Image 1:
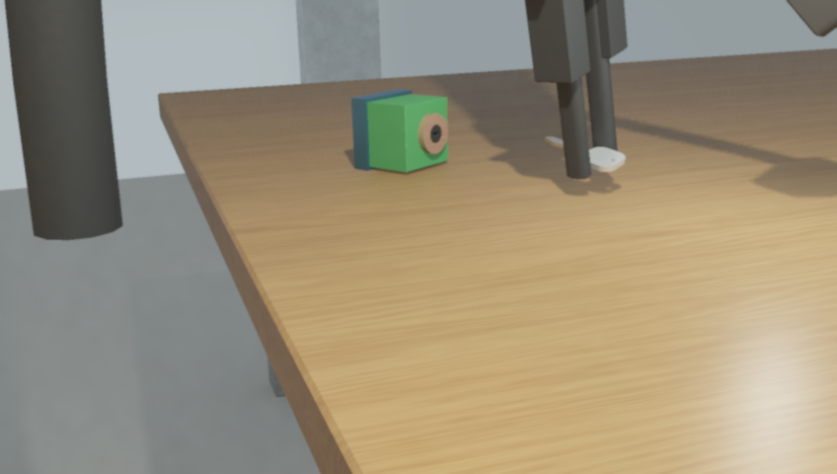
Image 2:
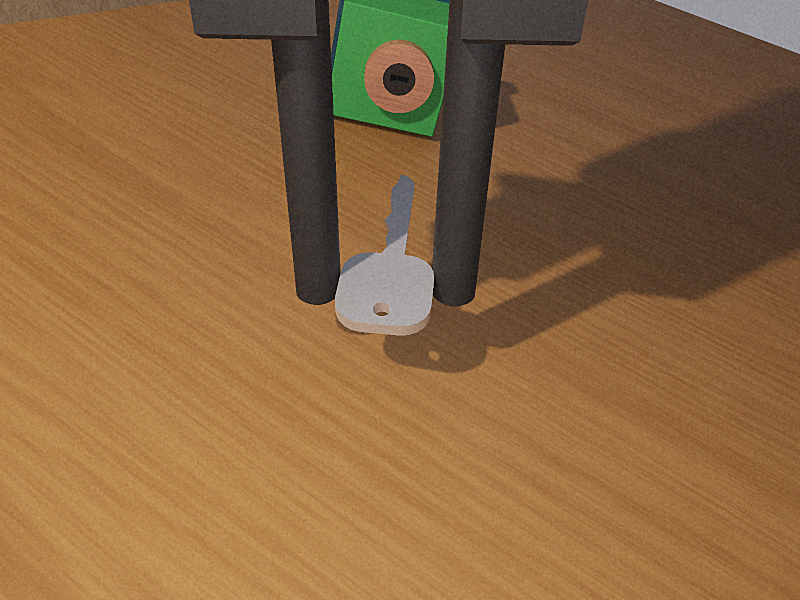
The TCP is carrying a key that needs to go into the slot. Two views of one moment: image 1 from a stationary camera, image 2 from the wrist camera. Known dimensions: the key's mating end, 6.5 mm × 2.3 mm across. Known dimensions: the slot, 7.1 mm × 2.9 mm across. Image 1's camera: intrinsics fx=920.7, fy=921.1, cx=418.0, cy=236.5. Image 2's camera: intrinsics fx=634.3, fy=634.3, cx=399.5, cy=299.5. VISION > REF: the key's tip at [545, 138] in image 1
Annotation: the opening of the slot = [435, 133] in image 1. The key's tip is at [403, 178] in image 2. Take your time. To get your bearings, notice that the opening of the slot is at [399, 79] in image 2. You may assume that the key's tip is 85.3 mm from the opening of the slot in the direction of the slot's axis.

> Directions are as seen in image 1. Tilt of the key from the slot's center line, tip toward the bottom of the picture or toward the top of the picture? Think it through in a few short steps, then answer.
Tip at [545, 138]
50 mm back along its center line: [615, 163]
If it were straight, that would be at [620, 147]
The difference has a component of 17.1 px toward the bottom of the picture
At about 1.75 px/mm, that's 17.1 / 1.75 = 9.8 mm
Its rear end leans asin(9.8 / 50) = 11° that way, so its tip points toward the top of the picture
So: Up
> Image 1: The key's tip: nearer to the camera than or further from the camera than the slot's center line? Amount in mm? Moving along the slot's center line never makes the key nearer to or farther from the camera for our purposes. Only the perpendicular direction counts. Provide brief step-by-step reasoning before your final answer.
Image 1: tip at [545, 138], slot at [435, 133]
Image 2: tip at [403, 178], slot at [399, 79]
Let g be the gap along the axis, d the offset away from image 1's camera, and s the offset downward in image 1
s ≈ -4.6 mm
In image 1 it looks 66.7 mm out along the axis: 0.79 g + 0.61 d = 66.7
In image 2 it looks 0.9 mm across the axis (right is positive): 0.9 d - 0.44 s = 0.9
Solving: g = 85.4 mm, d = -1.2 mm
So: Nearer, 1.2 mm
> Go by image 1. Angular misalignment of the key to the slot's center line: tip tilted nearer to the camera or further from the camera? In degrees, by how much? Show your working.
Tip at [545, 138]
50 mm back along its center line: [615, 163]
If it were straight, that would be at [620, 147]
The difference has a component of 1.2 px nearer to the camera
At about 0.79 px/mm, that's 1.2 / 0.79 = 1.5 mm
Its rear end leans asin(1.5 / 50) = 2° that way, so its tip points further from the camera
So: Further, 2°
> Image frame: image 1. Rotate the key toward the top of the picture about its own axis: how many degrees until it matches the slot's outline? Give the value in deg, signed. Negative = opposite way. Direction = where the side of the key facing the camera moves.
12
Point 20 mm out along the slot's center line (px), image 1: [460, 136]
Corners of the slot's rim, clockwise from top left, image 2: [390, 73], [409, 78], [407, 85], [389, 81]
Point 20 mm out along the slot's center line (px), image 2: [399, 100]
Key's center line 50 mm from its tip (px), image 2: [380, 321]
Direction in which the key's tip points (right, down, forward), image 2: [0.11, -0.75, 0.65]
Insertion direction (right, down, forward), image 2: [-0.01, -0.64, 0.77]
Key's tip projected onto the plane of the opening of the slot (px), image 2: [401, 67]
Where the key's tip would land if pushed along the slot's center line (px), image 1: [435, 126]
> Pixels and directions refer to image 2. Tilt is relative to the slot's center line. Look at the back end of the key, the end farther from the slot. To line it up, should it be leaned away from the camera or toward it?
Toward it
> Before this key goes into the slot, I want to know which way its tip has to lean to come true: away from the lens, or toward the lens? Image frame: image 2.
Away from the lens
